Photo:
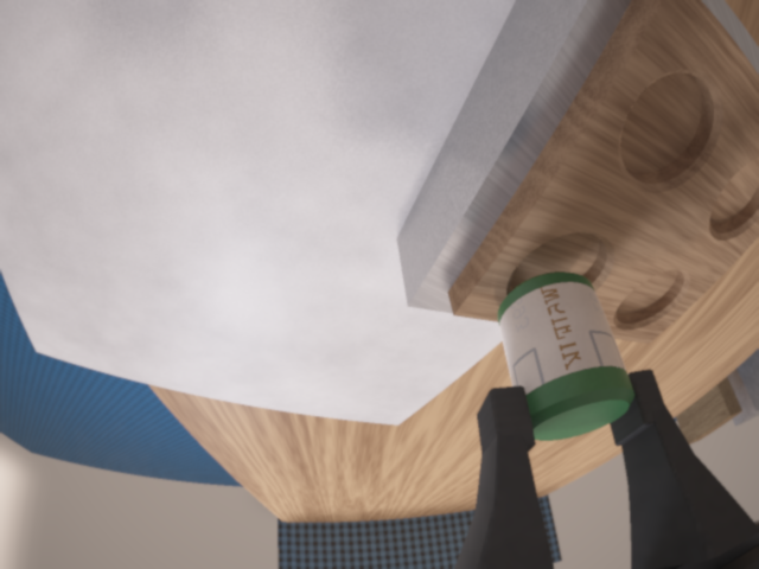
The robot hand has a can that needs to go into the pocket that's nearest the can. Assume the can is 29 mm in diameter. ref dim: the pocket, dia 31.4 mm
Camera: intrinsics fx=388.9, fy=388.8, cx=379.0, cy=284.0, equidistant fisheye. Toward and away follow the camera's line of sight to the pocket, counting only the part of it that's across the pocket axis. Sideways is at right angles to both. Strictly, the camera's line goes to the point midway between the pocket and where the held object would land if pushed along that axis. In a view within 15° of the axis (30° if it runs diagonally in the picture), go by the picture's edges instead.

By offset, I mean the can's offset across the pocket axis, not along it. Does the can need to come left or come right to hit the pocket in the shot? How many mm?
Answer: Right, 8 mm
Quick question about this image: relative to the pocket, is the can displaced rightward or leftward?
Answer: It's displaced leftward.
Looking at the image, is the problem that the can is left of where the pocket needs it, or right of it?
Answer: It's left of it.
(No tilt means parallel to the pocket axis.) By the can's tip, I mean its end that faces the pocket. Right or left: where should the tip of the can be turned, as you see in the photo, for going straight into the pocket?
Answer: left
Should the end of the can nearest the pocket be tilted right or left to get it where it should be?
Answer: left
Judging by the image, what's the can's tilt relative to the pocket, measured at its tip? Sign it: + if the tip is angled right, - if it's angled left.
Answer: 3°
